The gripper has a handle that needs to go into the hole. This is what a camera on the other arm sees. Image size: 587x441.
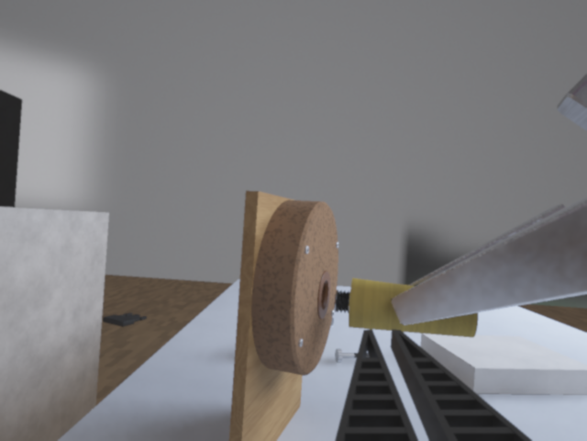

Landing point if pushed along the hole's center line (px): (326, 299)
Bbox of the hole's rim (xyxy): [321, 282, 328, 307]
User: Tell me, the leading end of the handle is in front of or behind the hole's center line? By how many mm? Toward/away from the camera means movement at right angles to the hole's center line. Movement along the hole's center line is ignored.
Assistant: Can't tell exactly from this view: probably between 4.0 mm in front and 9.0 mm behind. A closer look or another angle would help.
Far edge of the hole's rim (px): (327, 295)
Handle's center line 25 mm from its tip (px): (372, 304)
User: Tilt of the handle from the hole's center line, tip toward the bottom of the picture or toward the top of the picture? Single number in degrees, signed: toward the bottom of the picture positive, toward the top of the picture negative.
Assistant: 1
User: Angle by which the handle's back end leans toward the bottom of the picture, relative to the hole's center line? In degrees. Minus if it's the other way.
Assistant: -1
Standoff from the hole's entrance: 6.5 mm
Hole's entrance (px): (325, 294)
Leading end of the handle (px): (335, 300)
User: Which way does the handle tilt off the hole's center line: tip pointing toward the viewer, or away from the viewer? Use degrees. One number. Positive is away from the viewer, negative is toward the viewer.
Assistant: -5
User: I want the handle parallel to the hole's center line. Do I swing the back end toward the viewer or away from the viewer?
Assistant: Toward
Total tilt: 6°
